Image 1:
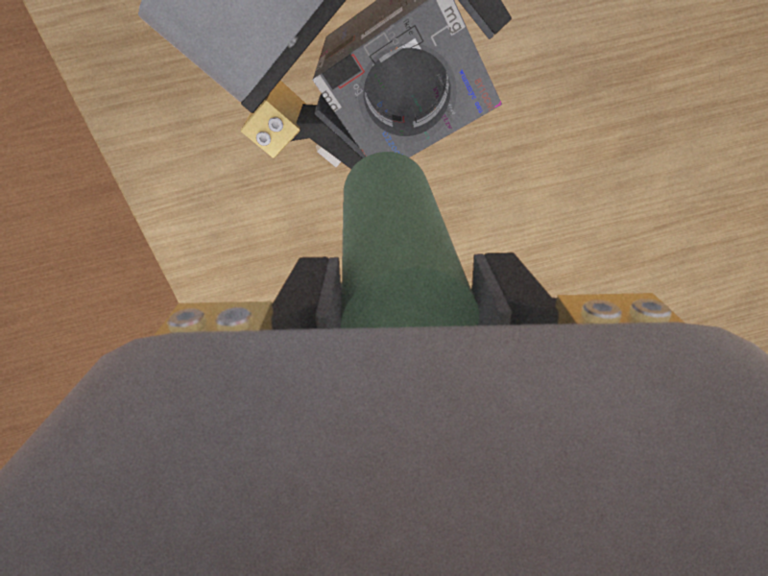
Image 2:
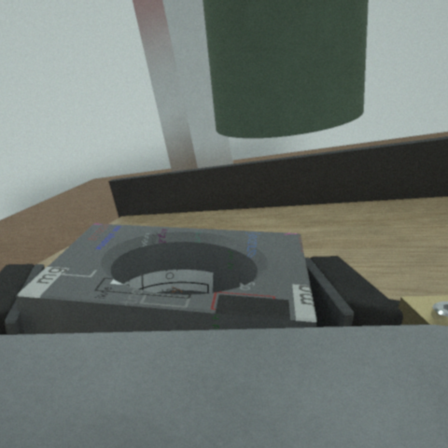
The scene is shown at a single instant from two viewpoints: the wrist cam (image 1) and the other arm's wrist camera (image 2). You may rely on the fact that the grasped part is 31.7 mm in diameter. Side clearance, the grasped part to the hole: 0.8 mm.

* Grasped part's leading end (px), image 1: [386, 194]
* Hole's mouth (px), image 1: [407, 96]
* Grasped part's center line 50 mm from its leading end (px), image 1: [398, 260]
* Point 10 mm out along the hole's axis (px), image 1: [408, 106]
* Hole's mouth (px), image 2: [183, 258]
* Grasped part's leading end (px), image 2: [286, 119]
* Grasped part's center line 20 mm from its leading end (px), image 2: [283, 19]
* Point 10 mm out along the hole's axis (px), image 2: [183, 215]
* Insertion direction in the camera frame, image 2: [0.02, 0.91, 0.41]
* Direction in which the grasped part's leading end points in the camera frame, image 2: [0.17, 0.87, 0.47]
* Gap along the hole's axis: 28.2 mm
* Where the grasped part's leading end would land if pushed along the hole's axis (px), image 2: [275, 237]
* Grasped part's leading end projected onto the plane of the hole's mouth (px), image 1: [385, 159]
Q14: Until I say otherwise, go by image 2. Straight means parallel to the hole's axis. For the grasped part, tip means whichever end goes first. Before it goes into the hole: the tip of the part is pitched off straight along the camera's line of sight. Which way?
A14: Away from the lens
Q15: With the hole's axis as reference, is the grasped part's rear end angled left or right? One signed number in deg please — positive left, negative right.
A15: 8
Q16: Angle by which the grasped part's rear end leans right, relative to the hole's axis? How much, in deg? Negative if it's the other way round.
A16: -8
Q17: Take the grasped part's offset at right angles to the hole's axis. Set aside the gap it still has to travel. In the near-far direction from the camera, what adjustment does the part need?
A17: Move it nearer the camera.
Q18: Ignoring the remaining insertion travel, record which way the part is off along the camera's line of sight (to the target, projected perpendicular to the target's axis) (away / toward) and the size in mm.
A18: Away, 16.3 mm
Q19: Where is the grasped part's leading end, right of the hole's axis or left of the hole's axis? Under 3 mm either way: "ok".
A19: Right
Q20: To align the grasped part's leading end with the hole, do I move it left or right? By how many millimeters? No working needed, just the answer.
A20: Left, 21.3 mm
